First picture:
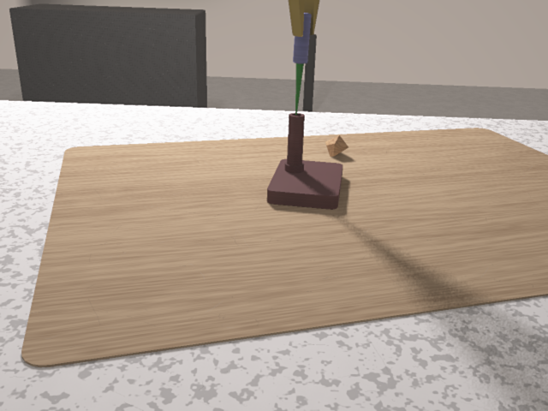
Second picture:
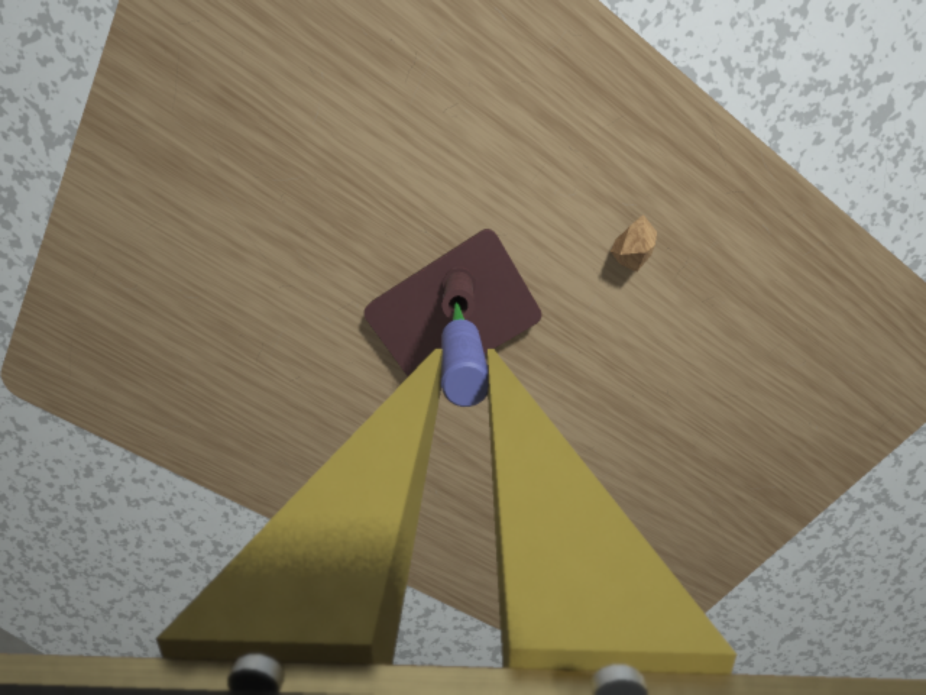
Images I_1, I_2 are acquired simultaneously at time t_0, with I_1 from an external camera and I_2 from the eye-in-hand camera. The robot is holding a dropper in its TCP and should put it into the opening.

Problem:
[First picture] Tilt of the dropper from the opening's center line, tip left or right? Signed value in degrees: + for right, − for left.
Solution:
-2

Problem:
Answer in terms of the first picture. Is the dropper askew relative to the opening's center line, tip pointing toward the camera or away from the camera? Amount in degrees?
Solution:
toward, 2 degrees

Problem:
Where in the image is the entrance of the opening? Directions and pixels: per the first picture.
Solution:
(296, 114)

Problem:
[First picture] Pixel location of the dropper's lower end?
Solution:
(296, 114)

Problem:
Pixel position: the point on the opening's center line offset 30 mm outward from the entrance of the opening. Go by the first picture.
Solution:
(298, 85)

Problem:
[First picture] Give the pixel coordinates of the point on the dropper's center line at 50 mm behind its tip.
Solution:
(299, 64)

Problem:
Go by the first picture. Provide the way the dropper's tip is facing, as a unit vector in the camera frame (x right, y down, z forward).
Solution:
[-0.06, 0.93, 0.37]

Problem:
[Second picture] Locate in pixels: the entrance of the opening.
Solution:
(458, 305)

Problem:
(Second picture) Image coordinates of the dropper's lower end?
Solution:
(456, 305)

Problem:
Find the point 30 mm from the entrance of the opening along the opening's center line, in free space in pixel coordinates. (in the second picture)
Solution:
(457, 321)

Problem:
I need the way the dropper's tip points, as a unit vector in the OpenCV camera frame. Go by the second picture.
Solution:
[-0.04, -0.34, 0.94]

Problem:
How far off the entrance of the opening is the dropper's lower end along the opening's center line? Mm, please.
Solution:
0.2 mm

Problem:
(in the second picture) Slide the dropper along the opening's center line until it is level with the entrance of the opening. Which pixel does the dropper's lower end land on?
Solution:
(456, 305)

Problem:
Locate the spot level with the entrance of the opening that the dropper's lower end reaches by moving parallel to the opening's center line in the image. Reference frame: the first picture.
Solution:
(296, 114)
